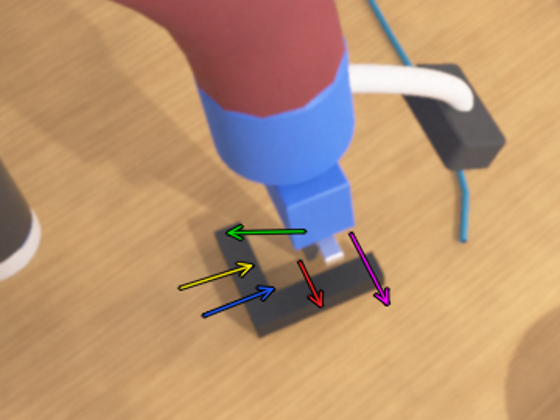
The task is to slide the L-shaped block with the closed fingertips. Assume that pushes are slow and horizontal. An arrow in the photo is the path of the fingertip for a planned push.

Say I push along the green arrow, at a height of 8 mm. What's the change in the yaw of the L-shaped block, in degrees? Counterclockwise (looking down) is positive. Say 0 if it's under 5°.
11
